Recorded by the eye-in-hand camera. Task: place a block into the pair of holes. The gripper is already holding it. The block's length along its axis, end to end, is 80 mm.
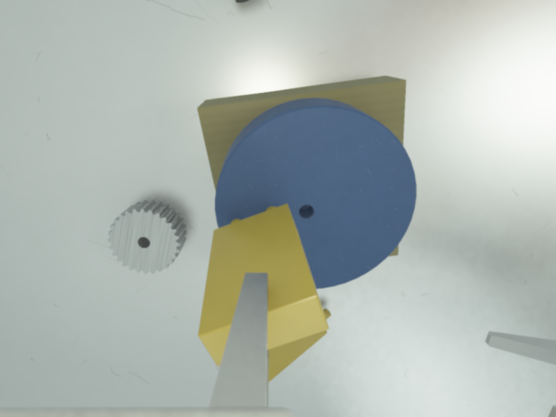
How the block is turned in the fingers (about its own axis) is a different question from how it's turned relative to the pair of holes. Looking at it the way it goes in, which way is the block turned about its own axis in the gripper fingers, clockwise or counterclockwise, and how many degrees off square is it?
19° counterclockwise

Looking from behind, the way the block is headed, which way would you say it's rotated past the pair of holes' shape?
Counterclockwise.

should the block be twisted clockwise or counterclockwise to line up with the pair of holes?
clockwise

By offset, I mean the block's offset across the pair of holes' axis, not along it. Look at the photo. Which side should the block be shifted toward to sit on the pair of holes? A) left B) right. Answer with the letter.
B

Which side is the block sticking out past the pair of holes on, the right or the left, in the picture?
left

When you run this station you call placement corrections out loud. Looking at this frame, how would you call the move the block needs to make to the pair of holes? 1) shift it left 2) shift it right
2

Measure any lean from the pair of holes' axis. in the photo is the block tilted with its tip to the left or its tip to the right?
left
